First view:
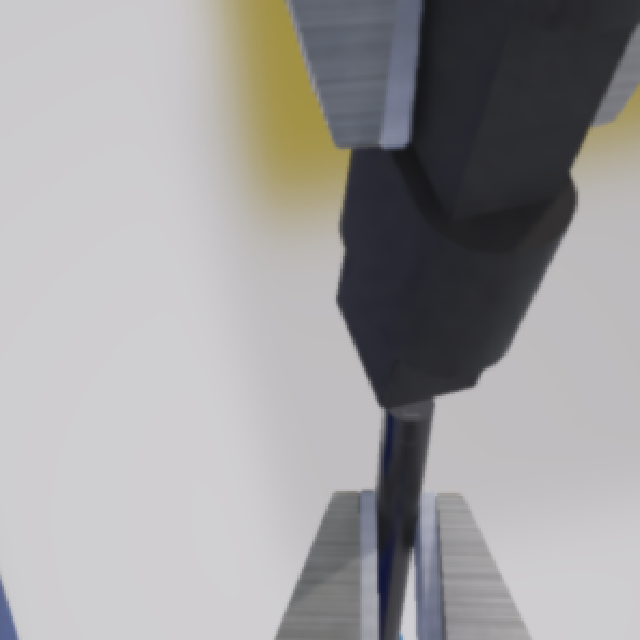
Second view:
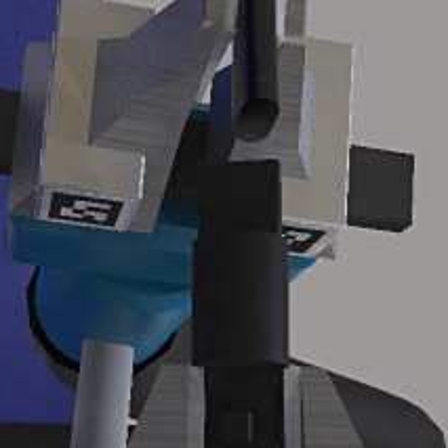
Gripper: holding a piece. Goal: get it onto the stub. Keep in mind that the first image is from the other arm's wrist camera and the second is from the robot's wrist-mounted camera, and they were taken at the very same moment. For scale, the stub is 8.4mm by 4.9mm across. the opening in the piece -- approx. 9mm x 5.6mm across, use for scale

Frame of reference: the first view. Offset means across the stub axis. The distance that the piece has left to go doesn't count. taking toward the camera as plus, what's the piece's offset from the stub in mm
+2.1 mm
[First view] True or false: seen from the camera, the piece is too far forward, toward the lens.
True
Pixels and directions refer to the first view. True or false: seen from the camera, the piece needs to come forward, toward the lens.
False
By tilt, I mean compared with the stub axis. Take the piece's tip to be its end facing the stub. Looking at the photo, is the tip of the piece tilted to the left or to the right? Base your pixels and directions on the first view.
To the left.
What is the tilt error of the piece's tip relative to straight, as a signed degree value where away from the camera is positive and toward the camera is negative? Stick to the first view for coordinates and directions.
+15.7°
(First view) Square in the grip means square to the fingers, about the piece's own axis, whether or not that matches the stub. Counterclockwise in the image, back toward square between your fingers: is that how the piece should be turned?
No
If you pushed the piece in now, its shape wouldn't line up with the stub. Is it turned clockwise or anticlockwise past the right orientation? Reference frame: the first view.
It's turned anticlockwise past it.
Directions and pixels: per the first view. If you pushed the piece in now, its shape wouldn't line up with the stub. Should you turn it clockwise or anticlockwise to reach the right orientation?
Turn it clockwise.
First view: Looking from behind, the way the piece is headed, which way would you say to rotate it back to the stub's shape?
Clockwise.
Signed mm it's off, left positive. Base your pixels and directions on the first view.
1.1 mm
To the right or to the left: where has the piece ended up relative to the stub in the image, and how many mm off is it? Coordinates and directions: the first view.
To the left, 1.1 mm
